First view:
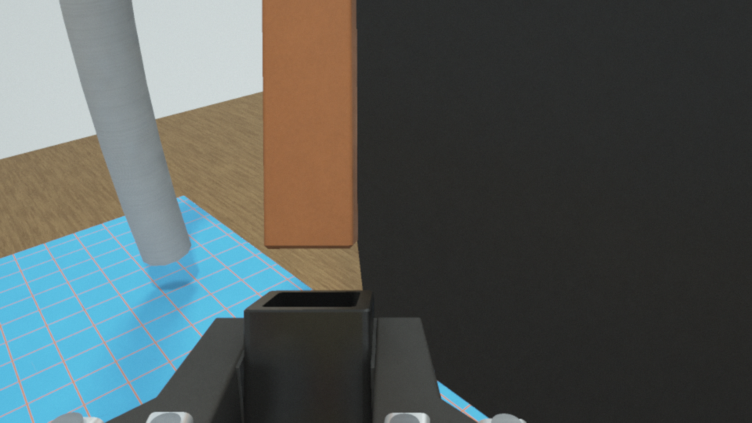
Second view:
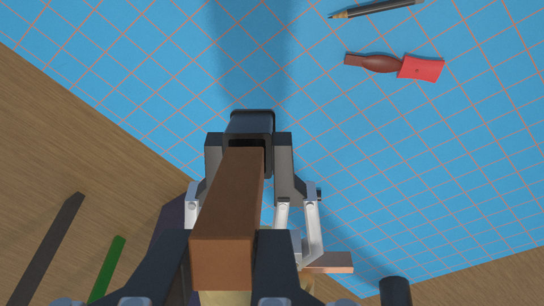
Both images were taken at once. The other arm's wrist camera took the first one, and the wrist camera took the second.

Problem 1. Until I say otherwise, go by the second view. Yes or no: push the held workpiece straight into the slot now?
Yes. It's lined up and straight, so guide it straight in.
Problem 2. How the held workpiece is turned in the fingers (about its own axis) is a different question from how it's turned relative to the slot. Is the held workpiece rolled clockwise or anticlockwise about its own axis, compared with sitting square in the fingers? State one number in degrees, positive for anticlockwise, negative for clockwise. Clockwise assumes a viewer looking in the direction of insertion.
0
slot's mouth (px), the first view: (314,298)
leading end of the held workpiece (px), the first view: (314,245)
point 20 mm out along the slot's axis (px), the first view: (313,203)
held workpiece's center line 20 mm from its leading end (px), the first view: (313,149)
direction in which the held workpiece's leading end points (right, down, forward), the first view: [0.01, 1.00, 0.01]
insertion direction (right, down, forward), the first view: [0.01, 1.00, 0.01]
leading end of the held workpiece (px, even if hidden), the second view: (245,164)
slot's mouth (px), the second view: (247,156)
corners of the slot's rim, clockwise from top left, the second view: (228,138), (265,138), (266,173), (229,173)
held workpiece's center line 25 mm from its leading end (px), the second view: (240,184)
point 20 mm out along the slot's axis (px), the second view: (244,170)
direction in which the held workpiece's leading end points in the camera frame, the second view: [0.02, -0.31, 0.95]
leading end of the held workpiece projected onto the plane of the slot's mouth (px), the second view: (247,156)
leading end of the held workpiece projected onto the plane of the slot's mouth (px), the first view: (314,298)
